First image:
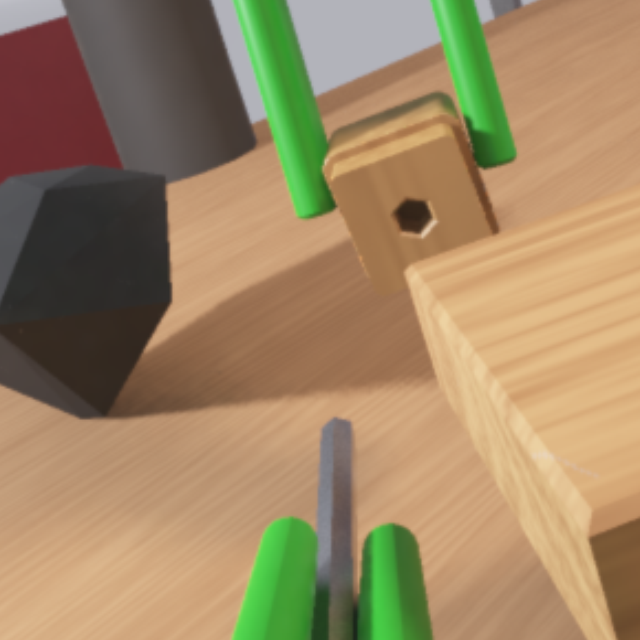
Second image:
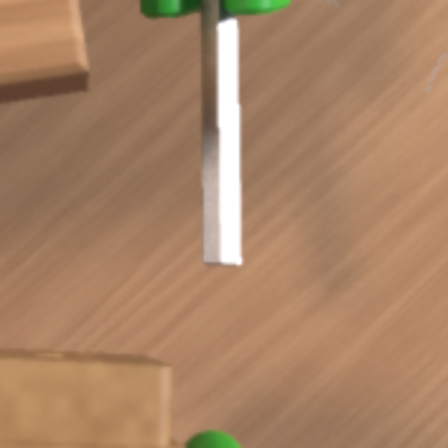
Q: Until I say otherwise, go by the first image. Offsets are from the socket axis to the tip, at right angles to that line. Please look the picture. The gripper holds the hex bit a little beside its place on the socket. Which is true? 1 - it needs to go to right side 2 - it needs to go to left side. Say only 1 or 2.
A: 1
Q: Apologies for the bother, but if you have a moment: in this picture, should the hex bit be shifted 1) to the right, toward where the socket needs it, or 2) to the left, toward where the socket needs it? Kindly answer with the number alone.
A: 1
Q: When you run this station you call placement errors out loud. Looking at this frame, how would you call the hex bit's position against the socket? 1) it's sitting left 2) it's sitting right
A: 1
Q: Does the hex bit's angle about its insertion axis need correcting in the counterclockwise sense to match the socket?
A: Yes.
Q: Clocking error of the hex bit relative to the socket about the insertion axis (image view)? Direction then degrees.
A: CW 8 deg
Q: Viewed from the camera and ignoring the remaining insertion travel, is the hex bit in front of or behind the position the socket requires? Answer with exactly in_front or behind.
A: behind
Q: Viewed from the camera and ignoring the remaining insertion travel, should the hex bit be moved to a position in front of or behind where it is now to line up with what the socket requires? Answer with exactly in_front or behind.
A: in_front
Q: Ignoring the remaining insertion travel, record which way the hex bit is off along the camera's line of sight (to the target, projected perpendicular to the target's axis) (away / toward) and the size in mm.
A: Away, 30.5 mm
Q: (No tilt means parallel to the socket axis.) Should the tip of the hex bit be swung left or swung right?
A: It should be swung right.
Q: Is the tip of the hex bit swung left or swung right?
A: It's swung left.
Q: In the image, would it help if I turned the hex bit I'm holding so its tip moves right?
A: Yes
